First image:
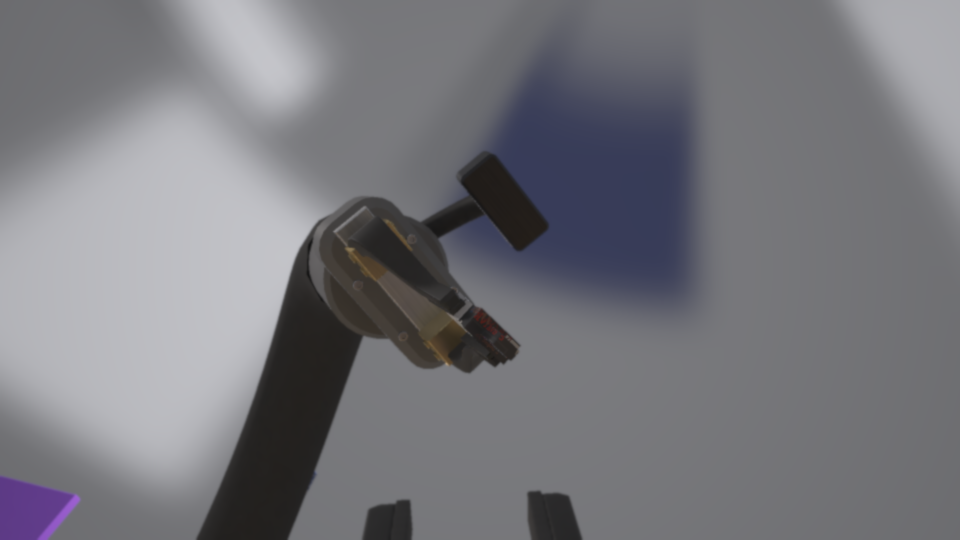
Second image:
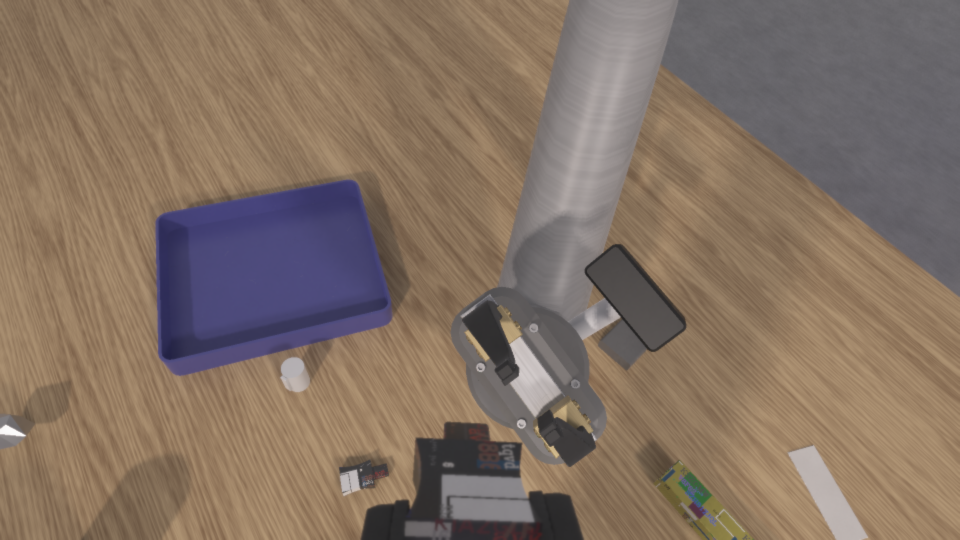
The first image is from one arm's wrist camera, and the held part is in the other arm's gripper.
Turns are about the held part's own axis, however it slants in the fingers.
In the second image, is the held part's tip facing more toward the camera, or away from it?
away
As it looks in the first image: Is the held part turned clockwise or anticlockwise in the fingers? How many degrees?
7° anticlockwise
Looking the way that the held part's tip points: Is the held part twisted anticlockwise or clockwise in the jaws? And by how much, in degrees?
7° clockwise
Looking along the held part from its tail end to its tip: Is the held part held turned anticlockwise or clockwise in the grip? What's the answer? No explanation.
clockwise
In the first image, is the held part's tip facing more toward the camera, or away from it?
toward
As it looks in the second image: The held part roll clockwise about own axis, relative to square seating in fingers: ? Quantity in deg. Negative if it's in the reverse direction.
7
